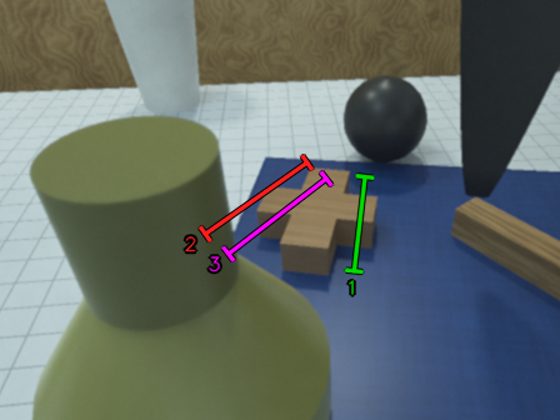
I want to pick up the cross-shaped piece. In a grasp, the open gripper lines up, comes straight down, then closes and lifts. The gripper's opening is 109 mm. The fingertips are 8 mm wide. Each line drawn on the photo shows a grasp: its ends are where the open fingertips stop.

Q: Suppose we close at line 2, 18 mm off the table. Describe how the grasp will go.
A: A finger catches its edge, and pushes it aside.
